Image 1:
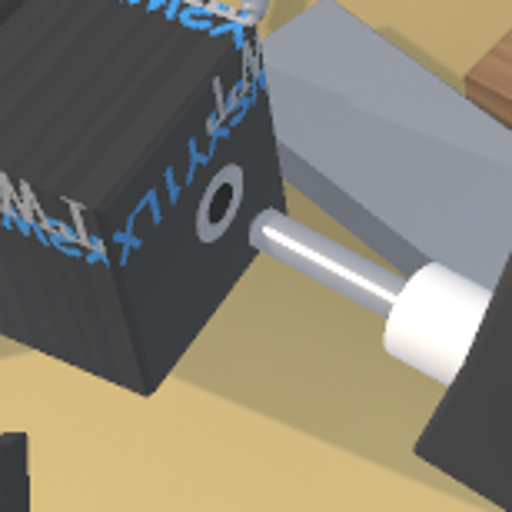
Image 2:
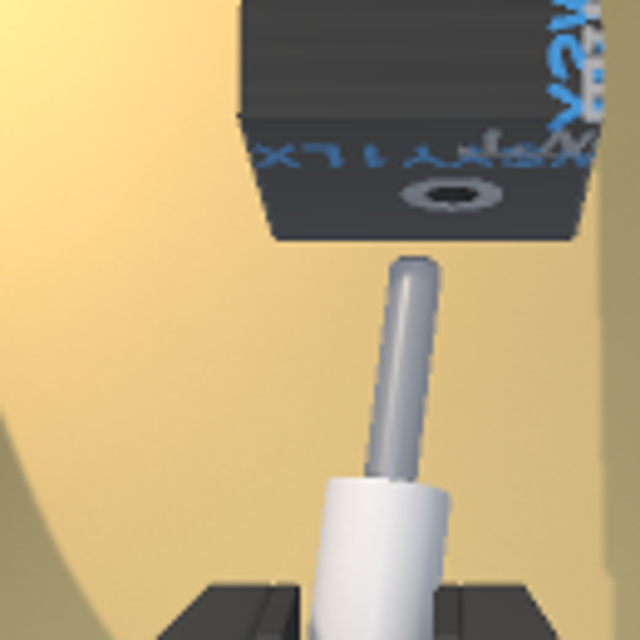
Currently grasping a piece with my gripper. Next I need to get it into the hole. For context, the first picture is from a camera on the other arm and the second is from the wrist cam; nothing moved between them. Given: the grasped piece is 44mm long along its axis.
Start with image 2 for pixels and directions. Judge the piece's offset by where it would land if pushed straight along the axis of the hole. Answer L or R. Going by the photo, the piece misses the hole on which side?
L
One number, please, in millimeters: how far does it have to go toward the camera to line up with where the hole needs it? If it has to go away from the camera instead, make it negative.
-3 mm
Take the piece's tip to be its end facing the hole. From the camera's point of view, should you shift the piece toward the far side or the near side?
The far side
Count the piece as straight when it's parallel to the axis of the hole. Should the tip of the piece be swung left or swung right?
It should be swung left.
